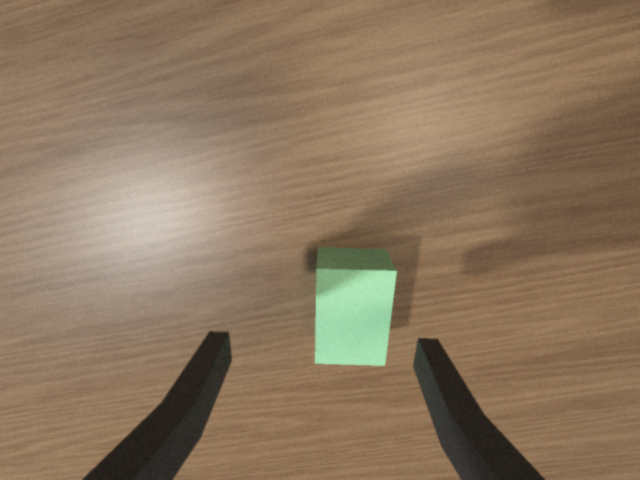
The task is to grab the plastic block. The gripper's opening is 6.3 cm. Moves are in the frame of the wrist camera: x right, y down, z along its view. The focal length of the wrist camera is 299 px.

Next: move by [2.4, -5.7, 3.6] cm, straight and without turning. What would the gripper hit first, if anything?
The table

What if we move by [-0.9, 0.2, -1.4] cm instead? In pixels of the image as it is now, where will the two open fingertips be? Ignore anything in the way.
[186, 372] and [400, 379]

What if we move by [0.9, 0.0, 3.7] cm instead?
[273, 318] and [409, 322]
